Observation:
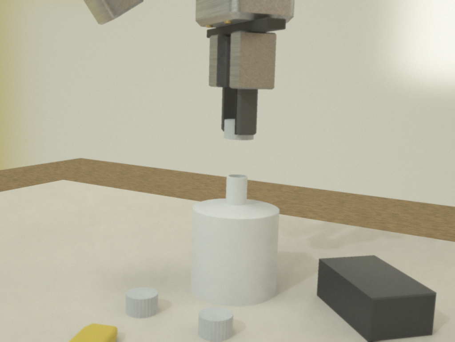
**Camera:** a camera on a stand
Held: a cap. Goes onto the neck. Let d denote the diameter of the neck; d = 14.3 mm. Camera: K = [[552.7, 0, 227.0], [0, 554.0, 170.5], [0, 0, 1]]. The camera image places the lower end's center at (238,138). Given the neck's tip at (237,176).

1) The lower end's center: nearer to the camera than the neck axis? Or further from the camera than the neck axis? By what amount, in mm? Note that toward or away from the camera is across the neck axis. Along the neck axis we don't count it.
Unclear from this view: probably between 12.0 mm nearer and 5.0 mm further. A closer look or another angle would help.
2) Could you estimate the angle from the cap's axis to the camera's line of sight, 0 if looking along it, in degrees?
84.0
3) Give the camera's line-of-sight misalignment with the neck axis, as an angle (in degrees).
80.0
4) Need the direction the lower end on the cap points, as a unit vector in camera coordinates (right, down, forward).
[-0.04, 0.99, 0.16]
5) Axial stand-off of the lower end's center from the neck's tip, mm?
25.6 mm
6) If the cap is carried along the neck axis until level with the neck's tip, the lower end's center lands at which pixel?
(237,176)
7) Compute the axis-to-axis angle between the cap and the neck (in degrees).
0.2
